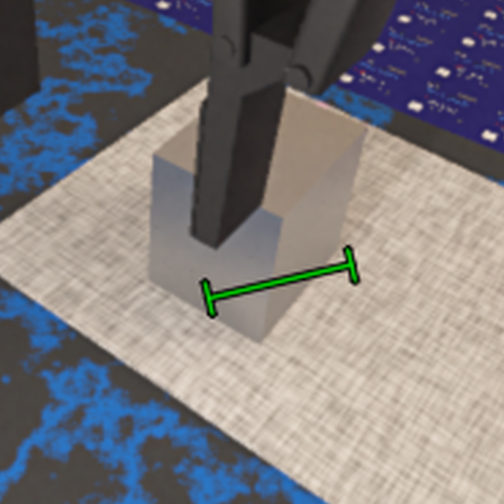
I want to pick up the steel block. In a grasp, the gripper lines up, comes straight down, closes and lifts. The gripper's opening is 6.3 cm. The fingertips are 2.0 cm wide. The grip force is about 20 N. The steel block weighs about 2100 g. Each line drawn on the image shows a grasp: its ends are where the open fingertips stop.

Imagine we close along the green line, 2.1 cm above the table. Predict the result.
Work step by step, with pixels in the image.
Open fingertips: [208, 298] and [351, 264]
Way in: clear.
The fingers overlap it by 5.0 cm from their tips.
They meet a corner or a slope.
That's too steep for friction to hold.
Answer: It slips out as the fingers close.
